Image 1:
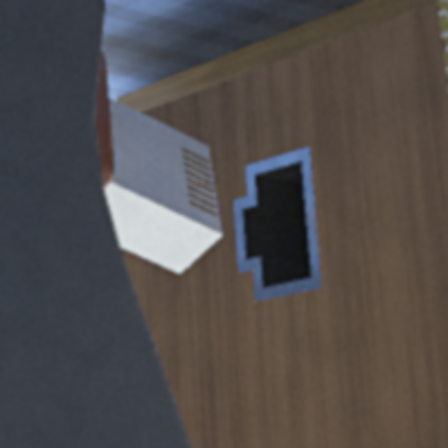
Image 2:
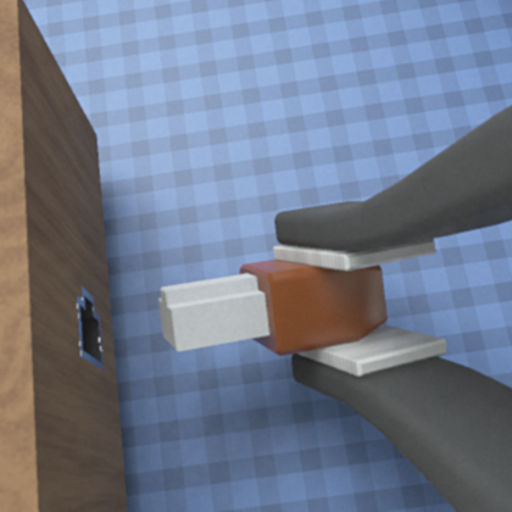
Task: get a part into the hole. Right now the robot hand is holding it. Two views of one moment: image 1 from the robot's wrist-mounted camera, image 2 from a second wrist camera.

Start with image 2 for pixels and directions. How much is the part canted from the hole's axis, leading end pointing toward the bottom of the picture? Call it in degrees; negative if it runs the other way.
1
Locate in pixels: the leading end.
[167, 323]
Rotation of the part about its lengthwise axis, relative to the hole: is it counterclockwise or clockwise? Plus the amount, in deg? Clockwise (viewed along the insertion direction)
counterclockwise, 24°
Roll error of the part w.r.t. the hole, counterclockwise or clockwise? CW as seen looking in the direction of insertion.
counterclockwise
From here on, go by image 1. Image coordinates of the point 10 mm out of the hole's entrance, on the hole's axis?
[212, 212]
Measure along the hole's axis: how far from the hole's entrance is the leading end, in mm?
12.3 mm
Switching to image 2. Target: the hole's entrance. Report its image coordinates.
[90, 334]
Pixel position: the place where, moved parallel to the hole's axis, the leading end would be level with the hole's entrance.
[90, 335]
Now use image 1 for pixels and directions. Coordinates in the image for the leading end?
[196, 209]
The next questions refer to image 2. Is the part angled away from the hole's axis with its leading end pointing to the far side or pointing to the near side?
near side
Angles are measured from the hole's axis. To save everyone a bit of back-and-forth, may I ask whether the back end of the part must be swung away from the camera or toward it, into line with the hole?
Toward
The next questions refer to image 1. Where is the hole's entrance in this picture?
[282, 224]
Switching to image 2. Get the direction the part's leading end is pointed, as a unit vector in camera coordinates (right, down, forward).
[-0.96, 0.13, -0.24]
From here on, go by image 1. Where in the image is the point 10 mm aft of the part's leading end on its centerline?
[115, 171]
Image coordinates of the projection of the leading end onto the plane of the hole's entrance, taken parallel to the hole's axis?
[282, 223]
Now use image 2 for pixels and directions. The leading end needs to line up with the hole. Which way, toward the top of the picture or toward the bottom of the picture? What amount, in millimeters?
up, 0.1 mm
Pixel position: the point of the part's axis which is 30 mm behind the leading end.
[342, 293]
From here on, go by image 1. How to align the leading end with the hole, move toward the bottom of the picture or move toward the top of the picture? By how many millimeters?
down, 0.1 mm
